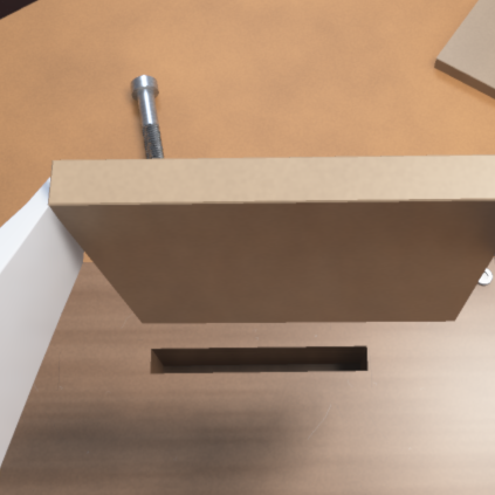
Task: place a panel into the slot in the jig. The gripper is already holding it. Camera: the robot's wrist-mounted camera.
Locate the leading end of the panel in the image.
[297, 307]
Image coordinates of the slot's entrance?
[259, 359]
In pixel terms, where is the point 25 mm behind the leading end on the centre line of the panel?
[294, 267]
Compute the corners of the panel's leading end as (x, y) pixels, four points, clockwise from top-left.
[144, 292], [452, 290], [454, 321], [142, 323]
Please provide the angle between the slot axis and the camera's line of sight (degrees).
11
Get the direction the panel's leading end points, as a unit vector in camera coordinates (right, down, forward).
[0.03, 0.37, 0.93]
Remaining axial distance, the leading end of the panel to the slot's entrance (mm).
Unclear from nearly end-on: roughly 72 to 97 mm. A look from the side would help.
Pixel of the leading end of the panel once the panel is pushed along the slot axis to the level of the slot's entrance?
[295, 379]
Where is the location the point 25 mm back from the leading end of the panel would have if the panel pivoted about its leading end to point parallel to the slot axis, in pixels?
[299, 267]
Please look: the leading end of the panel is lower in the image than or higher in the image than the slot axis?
Lower
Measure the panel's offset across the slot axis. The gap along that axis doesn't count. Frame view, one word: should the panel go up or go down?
up
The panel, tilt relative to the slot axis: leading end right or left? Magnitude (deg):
2° right
